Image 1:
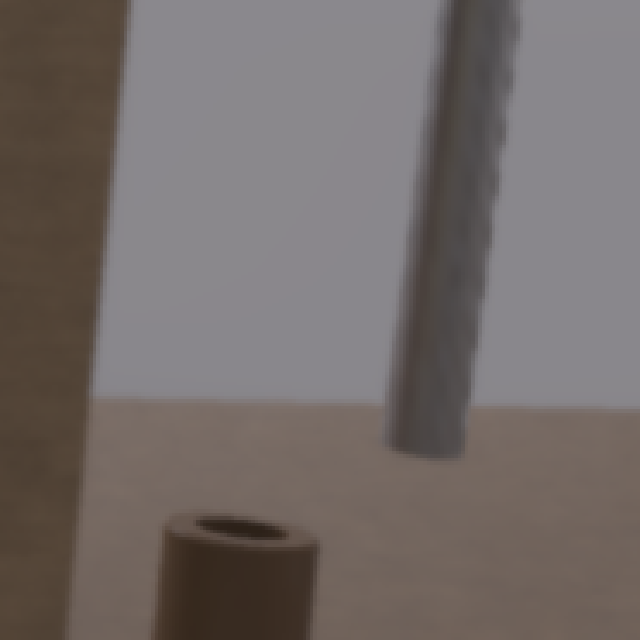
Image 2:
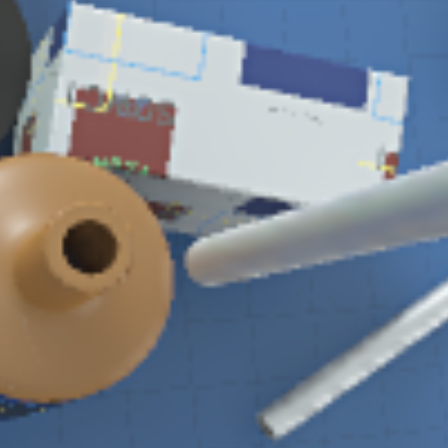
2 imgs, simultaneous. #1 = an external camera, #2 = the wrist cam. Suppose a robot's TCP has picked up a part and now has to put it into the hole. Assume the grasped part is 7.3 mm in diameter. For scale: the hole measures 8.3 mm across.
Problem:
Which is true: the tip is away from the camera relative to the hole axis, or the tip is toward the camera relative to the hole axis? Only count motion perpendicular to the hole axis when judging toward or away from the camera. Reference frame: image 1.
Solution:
Away

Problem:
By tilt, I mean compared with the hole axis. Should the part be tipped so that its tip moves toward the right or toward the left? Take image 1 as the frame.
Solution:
Its tip should move toward the right.

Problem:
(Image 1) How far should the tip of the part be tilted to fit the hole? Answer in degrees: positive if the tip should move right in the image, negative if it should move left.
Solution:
+1.7°

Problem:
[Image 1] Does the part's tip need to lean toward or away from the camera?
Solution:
It needs to lean toward the camera.
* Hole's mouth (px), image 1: [241, 528]
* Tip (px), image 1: [421, 448]
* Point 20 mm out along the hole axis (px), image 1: [264, 301]
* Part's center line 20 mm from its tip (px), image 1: [450, 226]
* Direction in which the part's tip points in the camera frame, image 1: [-0.12, 0.99, 0.05]
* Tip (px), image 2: [209, 261]
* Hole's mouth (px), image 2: [90, 247]
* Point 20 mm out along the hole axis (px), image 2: [116, 229]
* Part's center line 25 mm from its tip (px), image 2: [251, 251]
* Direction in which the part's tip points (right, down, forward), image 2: [-0.41, 0.02, 0.91]
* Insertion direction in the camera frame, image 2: [-0.41, 0.08, 0.91]
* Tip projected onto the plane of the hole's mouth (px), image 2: [197, 268]
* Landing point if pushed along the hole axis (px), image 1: [412, 537]

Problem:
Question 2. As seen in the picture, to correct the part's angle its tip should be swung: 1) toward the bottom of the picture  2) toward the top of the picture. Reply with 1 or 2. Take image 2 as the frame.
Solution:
1

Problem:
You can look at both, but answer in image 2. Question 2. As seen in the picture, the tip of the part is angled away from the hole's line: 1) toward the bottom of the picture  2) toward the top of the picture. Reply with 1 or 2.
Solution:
2
